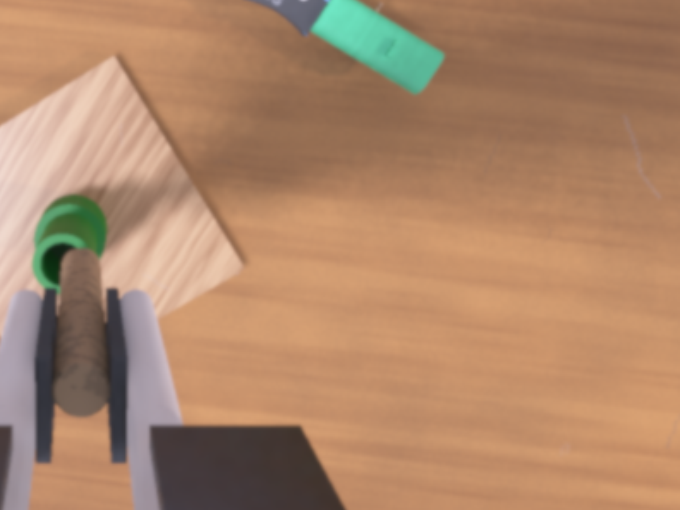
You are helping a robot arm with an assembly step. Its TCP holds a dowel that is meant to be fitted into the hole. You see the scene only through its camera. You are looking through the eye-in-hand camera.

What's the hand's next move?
Swing the dowel's tail end 4° to the left, pivoting on its leading end. Move the dowel 4 mm to the left and 3 mm away from the viewer. Then push it straight in.
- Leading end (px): (81, 266)
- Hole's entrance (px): (62, 264)
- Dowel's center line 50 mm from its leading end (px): (81, 377)
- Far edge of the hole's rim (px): (57, 286)
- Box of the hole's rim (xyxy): [40, 242, 85, 286]
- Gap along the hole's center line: 7 mm
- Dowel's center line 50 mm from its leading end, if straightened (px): (61, 365)
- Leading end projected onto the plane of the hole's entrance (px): (83, 256)
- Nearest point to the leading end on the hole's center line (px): (59, 274)
